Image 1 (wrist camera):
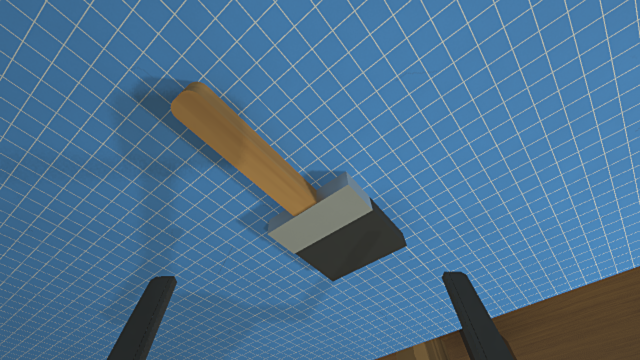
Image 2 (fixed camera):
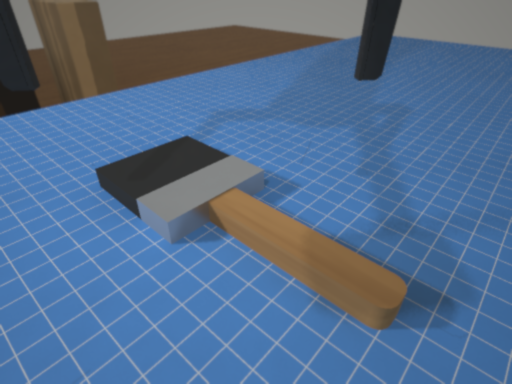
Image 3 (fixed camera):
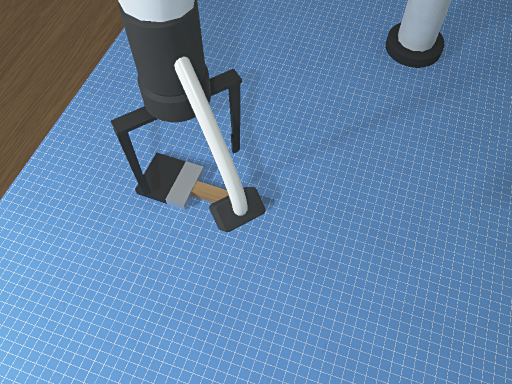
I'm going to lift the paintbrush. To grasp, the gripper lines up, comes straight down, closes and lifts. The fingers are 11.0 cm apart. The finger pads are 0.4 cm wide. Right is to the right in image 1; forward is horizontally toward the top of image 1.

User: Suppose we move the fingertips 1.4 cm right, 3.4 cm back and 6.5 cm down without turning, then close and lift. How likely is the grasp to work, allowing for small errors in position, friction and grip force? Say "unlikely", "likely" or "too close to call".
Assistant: likely

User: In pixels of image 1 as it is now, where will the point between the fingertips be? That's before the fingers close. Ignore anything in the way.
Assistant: [332, 221]

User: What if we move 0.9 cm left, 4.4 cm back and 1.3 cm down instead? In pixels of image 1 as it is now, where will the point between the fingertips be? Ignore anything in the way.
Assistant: [295, 304]
